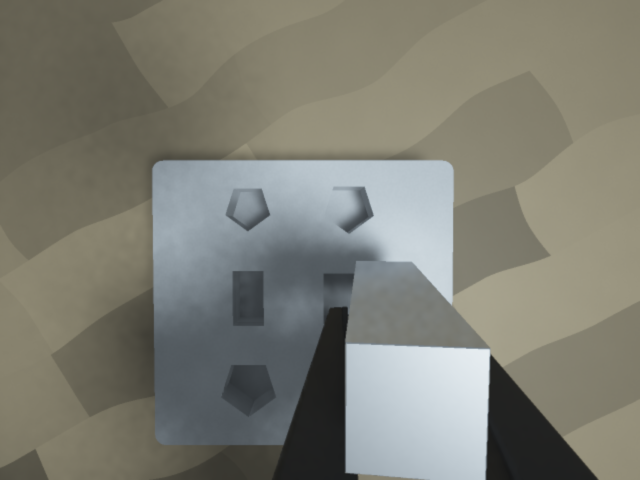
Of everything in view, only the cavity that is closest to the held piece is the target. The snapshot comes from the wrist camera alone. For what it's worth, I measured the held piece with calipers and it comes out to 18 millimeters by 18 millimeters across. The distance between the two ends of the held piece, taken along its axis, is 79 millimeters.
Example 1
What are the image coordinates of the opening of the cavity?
(348, 298)

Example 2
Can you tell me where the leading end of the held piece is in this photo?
(383, 288)

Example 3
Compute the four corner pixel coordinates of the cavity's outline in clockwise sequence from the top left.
(323, 273), (374, 273), (374, 323), (323, 323)

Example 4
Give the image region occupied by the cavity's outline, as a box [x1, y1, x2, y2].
[323, 273, 374, 323]

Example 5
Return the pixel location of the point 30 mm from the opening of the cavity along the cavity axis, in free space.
(358, 316)

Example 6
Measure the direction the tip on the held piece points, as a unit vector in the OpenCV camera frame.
[0.13, -0.08, 0.99]

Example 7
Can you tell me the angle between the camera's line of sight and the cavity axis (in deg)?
11.5

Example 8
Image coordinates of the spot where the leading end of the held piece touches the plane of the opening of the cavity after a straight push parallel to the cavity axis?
(374, 281)

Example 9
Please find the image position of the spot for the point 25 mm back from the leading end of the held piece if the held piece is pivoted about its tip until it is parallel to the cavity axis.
(400, 302)

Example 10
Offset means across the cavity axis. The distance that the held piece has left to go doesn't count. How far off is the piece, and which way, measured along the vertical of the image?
6.7 mm toward the top

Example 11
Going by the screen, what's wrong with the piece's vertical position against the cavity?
It's high

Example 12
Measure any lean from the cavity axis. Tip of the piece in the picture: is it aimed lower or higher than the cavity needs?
higher

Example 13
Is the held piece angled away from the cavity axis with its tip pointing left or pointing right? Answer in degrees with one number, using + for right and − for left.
7.5

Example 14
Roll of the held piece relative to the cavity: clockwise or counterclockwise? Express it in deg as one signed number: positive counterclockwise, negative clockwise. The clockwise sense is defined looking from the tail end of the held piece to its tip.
0.0
